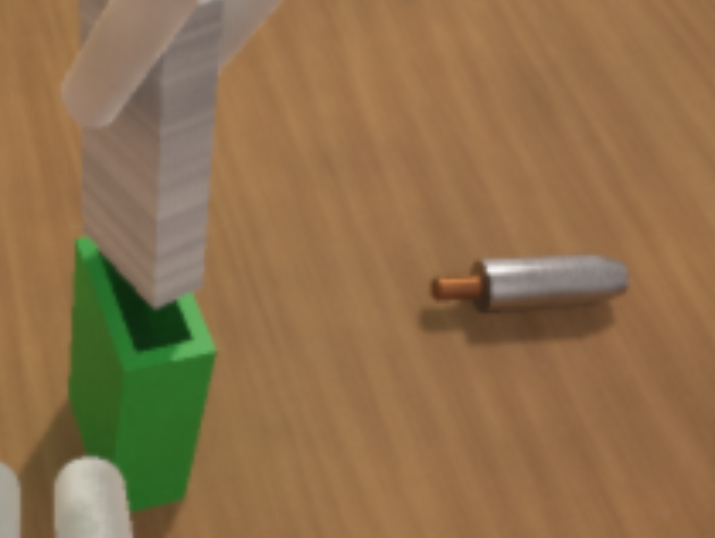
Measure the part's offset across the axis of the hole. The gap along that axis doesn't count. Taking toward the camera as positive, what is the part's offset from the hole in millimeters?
-2.4 mm
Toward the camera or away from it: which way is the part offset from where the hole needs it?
Away
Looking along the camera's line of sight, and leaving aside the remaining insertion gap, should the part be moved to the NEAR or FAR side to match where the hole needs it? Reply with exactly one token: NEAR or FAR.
NEAR
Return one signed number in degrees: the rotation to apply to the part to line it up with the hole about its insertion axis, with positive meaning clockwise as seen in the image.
15
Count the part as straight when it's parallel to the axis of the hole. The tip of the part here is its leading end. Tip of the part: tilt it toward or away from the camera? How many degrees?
Away, 9°
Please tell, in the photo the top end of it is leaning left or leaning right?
left
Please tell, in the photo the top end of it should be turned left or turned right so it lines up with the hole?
right
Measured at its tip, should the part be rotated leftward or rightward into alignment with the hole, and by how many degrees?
Leftward, 4°
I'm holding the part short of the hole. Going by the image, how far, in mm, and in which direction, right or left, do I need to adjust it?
1.2 mm, right
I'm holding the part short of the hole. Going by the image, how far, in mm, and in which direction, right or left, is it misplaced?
1.2 mm, left
